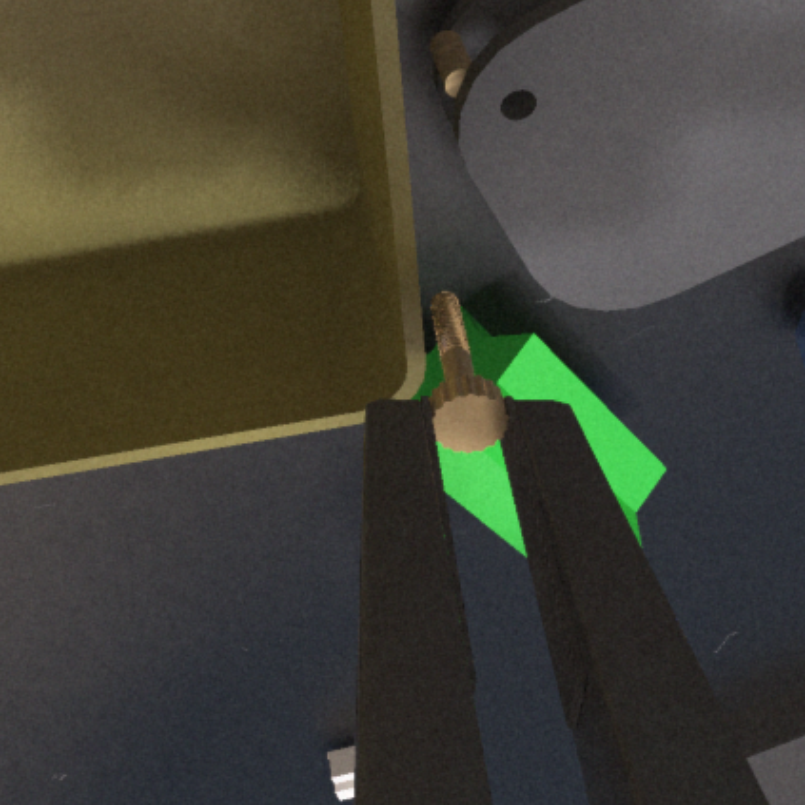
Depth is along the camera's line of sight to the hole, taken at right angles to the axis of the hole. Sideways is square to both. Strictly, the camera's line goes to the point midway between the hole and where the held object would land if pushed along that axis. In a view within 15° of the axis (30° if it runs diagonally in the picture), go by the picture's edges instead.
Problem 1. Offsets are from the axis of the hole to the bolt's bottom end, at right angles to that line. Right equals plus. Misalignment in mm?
-19.8 mm
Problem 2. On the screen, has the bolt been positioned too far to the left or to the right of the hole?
It has been positioned too far to the left.
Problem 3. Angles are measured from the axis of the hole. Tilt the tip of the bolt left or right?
Left
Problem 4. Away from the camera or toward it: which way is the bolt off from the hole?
away
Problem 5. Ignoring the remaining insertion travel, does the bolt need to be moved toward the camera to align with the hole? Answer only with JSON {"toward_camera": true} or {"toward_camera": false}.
{"toward_camera": true}
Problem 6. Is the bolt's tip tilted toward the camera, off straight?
No.
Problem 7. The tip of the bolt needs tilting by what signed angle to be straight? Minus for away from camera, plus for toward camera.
+8°
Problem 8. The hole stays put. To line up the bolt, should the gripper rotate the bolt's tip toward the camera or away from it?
Rotate the tip 8° toward the camera.
